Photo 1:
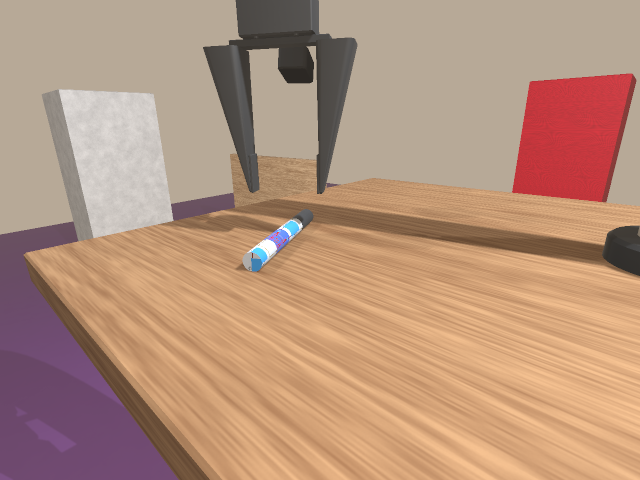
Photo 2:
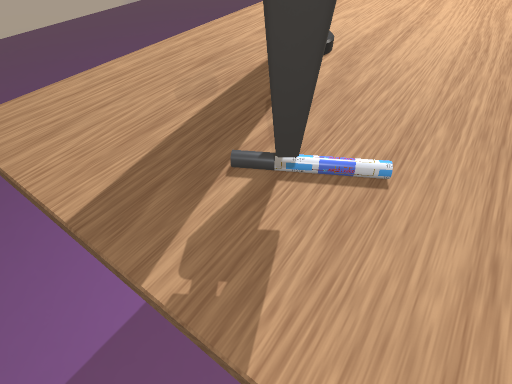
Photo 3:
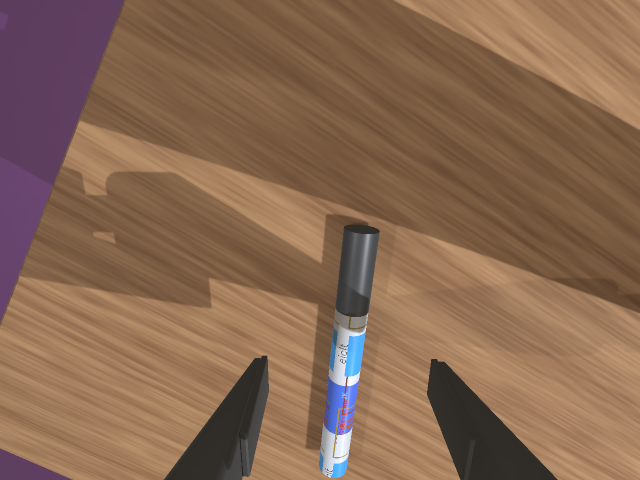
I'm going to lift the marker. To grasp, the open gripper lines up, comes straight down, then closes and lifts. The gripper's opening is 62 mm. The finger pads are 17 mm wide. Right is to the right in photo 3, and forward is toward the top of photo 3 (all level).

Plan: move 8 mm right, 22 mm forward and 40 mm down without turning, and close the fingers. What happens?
It's held firmly, and lifts cleanly.

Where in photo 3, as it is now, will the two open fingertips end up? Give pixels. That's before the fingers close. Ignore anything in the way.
(297, 280) and (425, 282)

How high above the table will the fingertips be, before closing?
4 mm

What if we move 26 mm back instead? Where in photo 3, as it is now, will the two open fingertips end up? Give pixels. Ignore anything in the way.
(271, 427) and (422, 430)

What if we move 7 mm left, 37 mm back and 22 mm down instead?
(264, 406) and (393, 409)

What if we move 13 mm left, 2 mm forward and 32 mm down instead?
(251, 324) and (381, 326)

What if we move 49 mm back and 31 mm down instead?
(282, 413) and (402, 416)
